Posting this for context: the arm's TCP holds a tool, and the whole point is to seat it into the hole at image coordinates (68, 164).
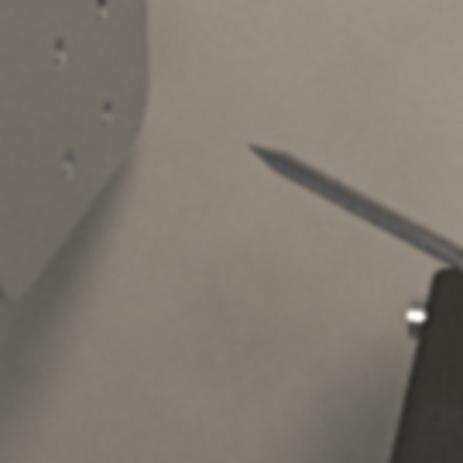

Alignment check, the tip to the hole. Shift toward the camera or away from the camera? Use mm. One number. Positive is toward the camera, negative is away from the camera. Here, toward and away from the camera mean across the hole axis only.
-4.2
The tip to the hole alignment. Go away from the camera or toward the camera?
away
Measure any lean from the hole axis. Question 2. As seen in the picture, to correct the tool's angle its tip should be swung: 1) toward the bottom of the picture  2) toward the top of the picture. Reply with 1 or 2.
1
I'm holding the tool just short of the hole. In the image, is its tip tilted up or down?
Up
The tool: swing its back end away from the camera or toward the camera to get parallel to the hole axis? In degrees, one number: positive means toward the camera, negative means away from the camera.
-3
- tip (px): (250,145)
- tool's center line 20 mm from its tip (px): (376,213)
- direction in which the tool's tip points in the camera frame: [-0.88, -0.47, 0.07]
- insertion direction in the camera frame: [-0.99, -0.11, 0.03]
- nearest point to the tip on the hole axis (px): (252,184)
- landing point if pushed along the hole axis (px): (62,125)
